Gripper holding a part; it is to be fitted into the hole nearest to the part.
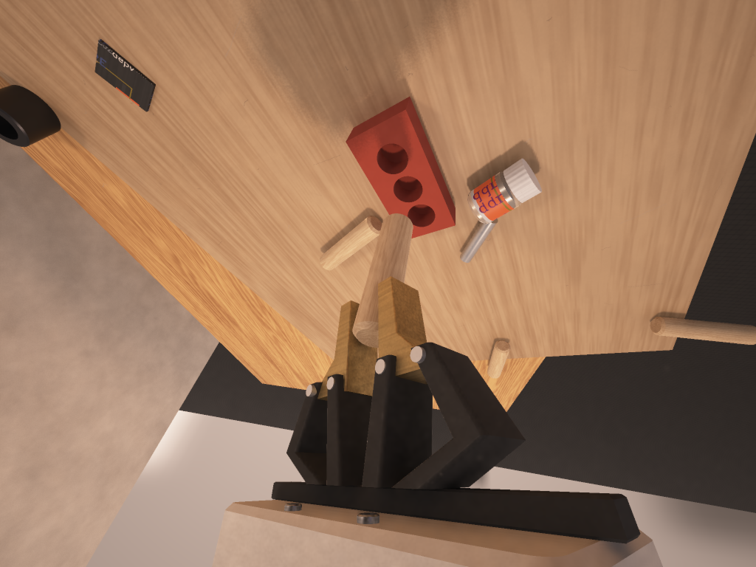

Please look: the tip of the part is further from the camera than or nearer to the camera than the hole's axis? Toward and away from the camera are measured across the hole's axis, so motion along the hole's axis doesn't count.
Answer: Nearer

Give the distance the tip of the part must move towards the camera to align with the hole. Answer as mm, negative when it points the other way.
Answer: -5

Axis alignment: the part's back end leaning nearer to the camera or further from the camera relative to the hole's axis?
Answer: Nearer
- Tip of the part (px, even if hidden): (398, 224)
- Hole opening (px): (407, 189)
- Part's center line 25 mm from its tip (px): (391, 254)
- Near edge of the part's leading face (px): (400, 214)
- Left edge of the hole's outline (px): (393, 187)
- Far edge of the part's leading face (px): (396, 233)
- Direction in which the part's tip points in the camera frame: [0.18, -0.72, 0.67]
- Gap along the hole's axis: 44 mm
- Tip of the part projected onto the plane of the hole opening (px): (406, 183)
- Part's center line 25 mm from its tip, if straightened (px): (391, 255)
